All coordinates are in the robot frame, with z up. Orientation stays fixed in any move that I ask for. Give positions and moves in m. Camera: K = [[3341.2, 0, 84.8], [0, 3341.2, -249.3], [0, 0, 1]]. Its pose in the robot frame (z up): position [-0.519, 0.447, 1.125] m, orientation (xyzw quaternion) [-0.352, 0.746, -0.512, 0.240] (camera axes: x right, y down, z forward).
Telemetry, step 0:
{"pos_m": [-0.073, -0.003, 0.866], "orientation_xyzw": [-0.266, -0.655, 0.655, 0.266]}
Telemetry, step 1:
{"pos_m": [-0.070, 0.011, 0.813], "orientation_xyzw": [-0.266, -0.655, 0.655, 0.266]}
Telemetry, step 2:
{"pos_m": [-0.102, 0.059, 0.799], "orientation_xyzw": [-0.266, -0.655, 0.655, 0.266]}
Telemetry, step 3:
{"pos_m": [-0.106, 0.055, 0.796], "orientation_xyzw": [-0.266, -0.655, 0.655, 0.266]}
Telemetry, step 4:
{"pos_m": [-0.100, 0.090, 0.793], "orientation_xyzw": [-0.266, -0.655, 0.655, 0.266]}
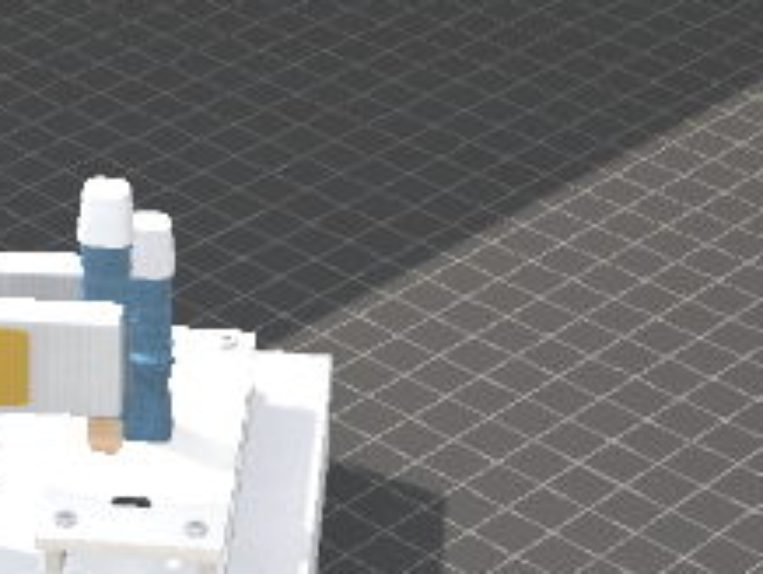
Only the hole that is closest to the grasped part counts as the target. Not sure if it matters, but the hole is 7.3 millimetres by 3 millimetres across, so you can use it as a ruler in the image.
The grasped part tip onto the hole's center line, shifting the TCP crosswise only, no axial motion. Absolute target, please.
[-0.106, 0.088, 0.793]

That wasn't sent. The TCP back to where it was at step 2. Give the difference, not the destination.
[-0.002, -0.031, 0.006]

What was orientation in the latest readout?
[-0.266, -0.655, 0.655, 0.266]
